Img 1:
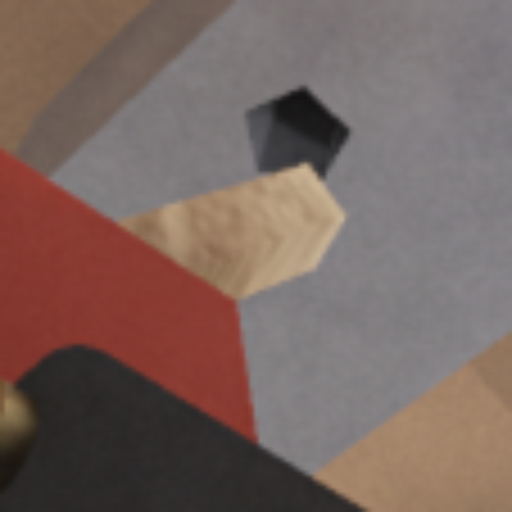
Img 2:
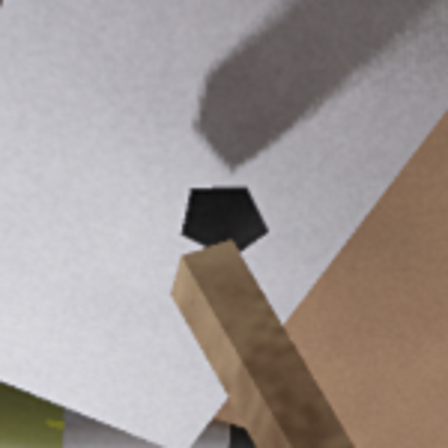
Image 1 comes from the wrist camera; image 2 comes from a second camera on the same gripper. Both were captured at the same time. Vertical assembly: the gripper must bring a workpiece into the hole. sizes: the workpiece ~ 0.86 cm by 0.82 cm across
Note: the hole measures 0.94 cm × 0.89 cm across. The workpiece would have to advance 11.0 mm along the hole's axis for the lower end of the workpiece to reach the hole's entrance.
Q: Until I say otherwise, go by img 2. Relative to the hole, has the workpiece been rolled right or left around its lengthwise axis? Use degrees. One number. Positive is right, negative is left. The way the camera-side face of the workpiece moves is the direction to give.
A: 0
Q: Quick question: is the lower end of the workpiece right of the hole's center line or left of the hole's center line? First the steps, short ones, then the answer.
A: Leading end at (209, 272), hole at (223, 220)
Gap along the axis ≈ 11.0 mm
Pushed straight in, it lands at (206, 209)
Its miss has a component of 17.0 px left
Scale that way ≈ 9.69 px/mm
Offset = 17.0 / 9.69 = 1.8 mm
Answer: Left
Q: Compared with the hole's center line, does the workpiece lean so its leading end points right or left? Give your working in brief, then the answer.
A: Leading end at (209, 272)
20 mm back along its center line: (298, 426)
If it were straight, that would be at (216, 403)
The difference has a component of 82.5 px right
At about 10.88 px/mm, that's 82.5 / 10.88 = 7.6 mm
Its rear end leans asin(7.6 / 20) = 22° that way, so its leading end points left
Answer: Left
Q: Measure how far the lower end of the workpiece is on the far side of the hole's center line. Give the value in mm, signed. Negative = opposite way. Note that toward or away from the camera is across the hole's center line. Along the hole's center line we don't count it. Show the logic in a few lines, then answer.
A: Img 2: leading end at (209, 272), hole at (223, 220)
Img 1: leading end at (295, 216), hole at (295, 136)
Let g be the gap along the axis, d the offset away from img 2's camera, and s the offset to the right in img 2
s ≈ -1.8 mm
In img 2 it looks 5.0 mm out along the axis: 0.55 g + 0.84 d + 0.01 s = 5.0
In img 1 it looks 6.3 mm out along the axis: 0.47 g - 0.88 d + 0.02 s = 6.3
Solving: g = 11.1 mm, d = -1.3 mm
Answer: -1.3
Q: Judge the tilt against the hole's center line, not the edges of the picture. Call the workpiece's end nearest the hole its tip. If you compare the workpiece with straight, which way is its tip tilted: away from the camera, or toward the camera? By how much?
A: Toward the camera, 15 degrees
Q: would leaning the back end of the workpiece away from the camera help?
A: no
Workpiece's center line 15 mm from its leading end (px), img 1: (209, 246)
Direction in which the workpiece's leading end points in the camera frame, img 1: [0.51, -0.20, 0.84]
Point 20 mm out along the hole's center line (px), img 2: (231, 338)
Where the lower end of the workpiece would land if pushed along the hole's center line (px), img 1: (311, 154)
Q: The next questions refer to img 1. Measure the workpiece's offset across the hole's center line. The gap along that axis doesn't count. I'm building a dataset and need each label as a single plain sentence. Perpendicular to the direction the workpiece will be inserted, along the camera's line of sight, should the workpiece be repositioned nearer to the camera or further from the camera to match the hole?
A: It should be repositioned nearer to the camera.
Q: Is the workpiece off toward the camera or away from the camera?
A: away from the camera
